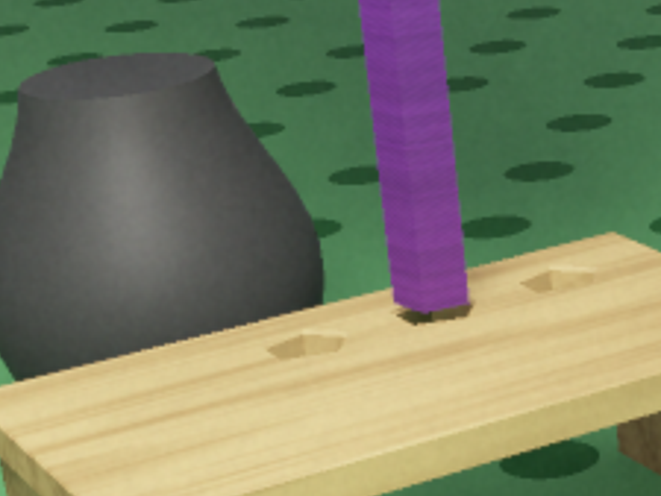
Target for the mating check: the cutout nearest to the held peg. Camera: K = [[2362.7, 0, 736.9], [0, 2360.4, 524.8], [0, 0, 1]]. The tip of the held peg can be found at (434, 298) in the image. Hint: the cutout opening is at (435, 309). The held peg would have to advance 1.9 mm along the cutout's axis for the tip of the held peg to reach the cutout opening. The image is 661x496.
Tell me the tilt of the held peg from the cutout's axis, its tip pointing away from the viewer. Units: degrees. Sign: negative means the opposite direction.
1
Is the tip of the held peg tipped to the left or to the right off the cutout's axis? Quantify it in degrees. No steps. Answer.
left, 1 degree
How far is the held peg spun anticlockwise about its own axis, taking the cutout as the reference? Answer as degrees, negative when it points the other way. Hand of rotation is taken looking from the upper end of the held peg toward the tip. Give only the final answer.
13
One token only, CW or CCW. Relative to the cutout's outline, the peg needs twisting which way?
CW
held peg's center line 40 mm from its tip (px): (407, 51)
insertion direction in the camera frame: [0.07, 0.91, 0.41]
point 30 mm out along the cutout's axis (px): (412, 127)
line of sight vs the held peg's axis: 71 degrees
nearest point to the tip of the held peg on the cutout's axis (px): (434, 298)
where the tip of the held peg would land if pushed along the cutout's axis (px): (435, 309)
